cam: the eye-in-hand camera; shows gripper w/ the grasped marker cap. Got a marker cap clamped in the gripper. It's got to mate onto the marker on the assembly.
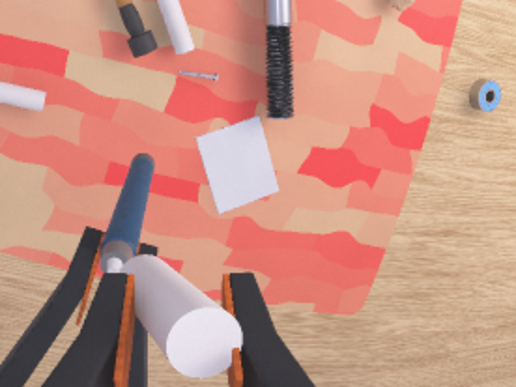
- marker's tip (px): x=112, y=272
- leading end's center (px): x=144, y=280
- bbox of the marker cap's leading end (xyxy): [117, 254, 171, 305]
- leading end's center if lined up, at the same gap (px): x=110, y=279
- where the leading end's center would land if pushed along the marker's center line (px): x=145, y=272
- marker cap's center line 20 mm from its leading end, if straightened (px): x=138, y=319
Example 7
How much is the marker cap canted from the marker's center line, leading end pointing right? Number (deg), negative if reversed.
-13
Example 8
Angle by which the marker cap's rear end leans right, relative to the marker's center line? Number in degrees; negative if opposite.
13
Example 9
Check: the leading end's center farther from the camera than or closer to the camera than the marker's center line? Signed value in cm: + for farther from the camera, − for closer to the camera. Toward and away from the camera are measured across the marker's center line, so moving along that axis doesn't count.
-0.19
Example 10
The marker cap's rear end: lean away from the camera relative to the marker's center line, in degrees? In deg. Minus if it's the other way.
-15
